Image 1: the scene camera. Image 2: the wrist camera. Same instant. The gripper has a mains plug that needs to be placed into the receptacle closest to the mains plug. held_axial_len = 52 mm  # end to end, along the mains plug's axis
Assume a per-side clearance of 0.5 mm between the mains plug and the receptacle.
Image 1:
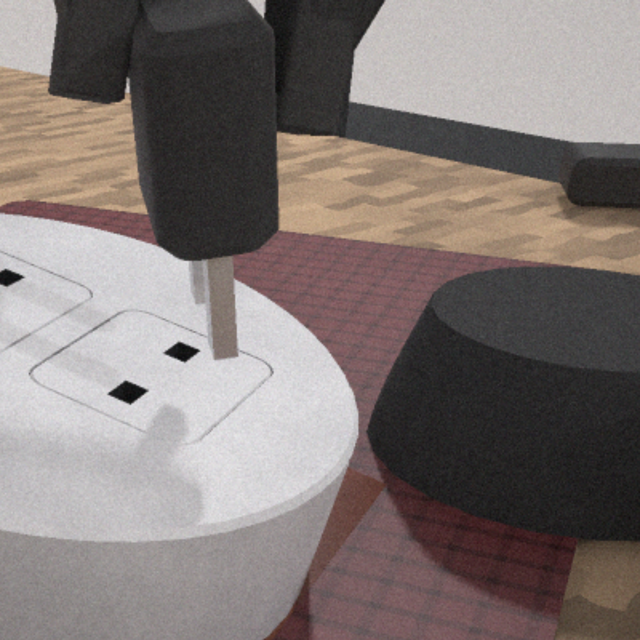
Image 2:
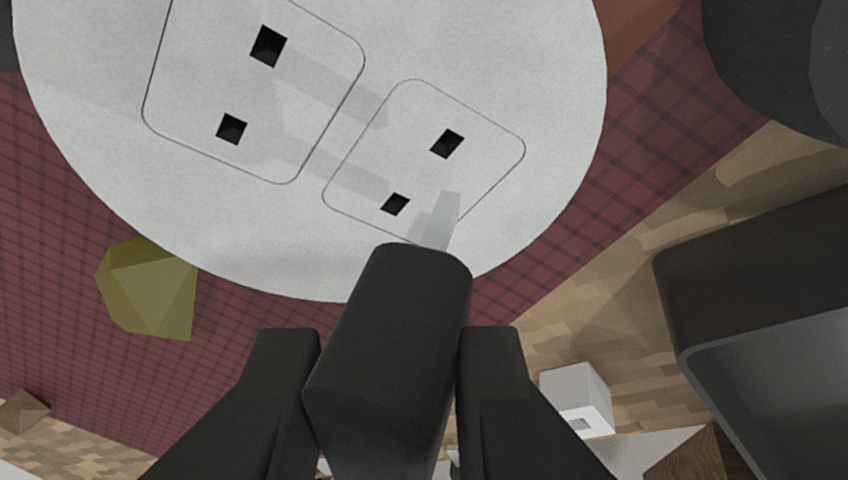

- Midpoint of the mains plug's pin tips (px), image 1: (213,323)
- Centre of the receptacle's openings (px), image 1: (156,371)
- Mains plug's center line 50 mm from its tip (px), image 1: (192,13)
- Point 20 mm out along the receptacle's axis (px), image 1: (180,270)
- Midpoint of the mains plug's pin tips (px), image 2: (449,237)
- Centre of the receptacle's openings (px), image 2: (419,176)
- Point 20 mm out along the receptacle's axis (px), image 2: (419,240)
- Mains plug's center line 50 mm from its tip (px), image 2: (368,457)
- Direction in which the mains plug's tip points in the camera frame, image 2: [0.29, -0.70, 0.66]
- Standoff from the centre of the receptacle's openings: 14 mm
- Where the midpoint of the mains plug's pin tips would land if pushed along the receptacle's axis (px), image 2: (446,195)
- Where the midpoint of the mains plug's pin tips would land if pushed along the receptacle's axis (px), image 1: (194,392)
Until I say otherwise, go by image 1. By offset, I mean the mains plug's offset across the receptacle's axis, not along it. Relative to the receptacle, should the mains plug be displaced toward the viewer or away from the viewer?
Away from the viewer
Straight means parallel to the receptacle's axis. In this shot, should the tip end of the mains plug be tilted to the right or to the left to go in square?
It should be tilted to the left.
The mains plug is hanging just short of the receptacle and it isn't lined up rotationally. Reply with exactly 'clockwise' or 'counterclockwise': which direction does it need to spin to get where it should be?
clockwise
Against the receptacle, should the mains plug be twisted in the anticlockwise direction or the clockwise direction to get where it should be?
clockwise
